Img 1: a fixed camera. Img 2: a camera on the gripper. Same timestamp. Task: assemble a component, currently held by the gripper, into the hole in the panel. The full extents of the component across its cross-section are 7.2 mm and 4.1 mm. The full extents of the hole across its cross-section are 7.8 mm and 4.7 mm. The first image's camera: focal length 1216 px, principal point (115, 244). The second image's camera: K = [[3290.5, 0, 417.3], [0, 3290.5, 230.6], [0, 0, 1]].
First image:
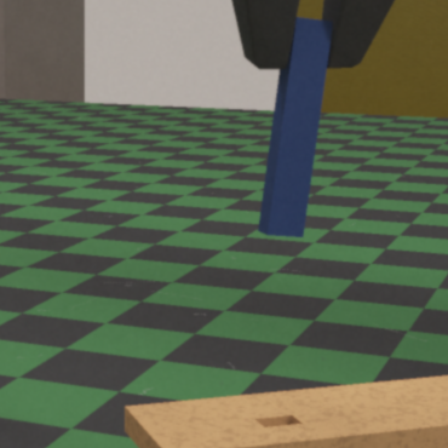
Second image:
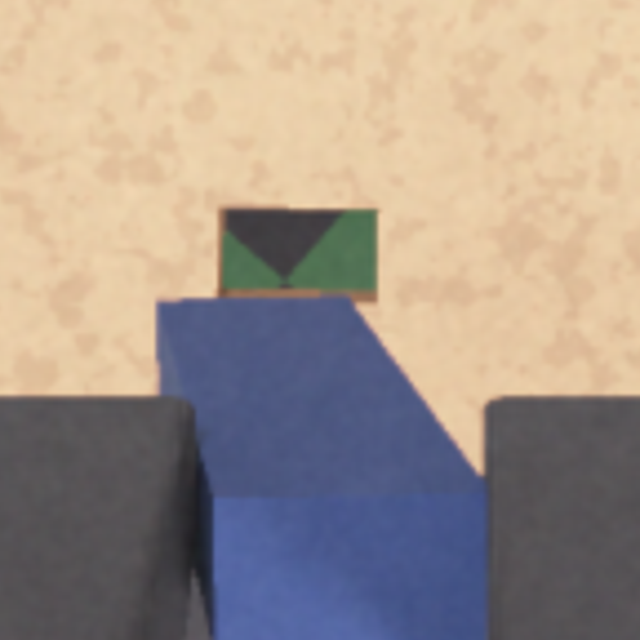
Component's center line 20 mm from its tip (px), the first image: (295, 125)
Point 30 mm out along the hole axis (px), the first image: (283, 266)
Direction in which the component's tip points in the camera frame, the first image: [-0.11, 0.98, 0.17]
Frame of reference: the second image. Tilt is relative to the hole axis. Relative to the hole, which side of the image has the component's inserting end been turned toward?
Left
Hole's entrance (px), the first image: (278, 421)
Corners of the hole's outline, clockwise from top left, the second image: (218, 206), (379, 209), (376, 305), (216, 301)
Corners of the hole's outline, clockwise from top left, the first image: (254, 419), (292, 415), (302, 423), (264, 427)
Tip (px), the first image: (280, 234)
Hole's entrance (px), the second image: (297, 255)
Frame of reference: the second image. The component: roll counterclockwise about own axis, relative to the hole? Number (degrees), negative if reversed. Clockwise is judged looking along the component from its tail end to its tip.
1.4
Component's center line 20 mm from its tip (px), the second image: (295, 444)
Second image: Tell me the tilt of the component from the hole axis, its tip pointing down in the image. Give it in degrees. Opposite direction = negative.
0.3
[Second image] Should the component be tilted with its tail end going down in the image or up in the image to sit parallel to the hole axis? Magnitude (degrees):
0.3° down
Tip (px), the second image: (253, 351)
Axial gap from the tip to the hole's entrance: 36.0 mm
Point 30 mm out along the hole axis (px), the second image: (271, 349)
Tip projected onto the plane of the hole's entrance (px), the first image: (274, 419)
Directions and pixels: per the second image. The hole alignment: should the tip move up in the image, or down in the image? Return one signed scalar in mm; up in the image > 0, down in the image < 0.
-0.8
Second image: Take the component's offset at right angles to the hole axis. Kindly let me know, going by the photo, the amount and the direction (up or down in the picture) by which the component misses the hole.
Up, 0.8 mm
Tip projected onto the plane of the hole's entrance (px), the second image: (288, 238)
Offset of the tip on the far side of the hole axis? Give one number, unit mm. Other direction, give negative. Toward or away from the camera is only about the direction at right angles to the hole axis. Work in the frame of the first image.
0.6
